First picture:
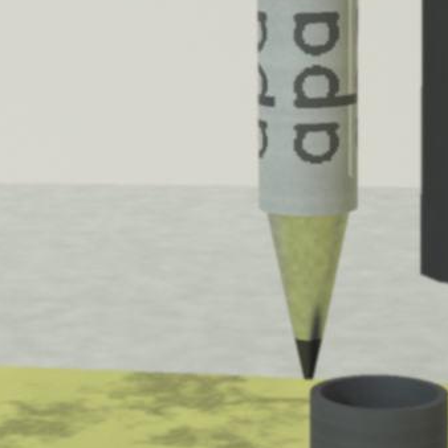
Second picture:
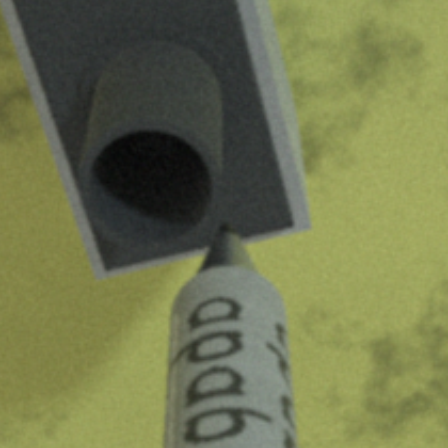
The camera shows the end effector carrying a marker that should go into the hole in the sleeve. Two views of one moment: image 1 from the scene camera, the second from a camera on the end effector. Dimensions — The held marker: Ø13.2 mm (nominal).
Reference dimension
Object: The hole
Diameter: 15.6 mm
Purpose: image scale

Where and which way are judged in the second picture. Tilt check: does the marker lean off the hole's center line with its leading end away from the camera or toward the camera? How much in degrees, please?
0 degrees
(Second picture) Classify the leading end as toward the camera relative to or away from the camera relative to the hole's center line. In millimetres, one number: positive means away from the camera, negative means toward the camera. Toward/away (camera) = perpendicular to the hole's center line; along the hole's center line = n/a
5
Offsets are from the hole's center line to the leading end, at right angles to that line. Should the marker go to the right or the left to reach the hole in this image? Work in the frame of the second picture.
The left
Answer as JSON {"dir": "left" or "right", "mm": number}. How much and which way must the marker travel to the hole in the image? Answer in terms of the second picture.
{"dir": "left", "mm": 10}
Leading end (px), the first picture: (308, 378)
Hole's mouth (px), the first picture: (378, 392)
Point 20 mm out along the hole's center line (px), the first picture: (379, 246)
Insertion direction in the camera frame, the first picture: [0.04, 0.98, 0.19]
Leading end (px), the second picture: (226, 226)
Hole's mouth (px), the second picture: (150, 187)
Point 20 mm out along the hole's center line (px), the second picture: (143, 259)
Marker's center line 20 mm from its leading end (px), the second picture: (227, 300)
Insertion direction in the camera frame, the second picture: [-0.01, -0.53, 0.85]
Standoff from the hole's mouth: 0 mm
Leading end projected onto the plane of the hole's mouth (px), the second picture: (226, 225)
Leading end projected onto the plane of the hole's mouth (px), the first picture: (308, 379)
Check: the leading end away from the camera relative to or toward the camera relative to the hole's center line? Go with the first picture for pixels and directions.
Away
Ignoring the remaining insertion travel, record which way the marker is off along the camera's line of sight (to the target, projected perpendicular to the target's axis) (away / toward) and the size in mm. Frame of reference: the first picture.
Away, 6 mm
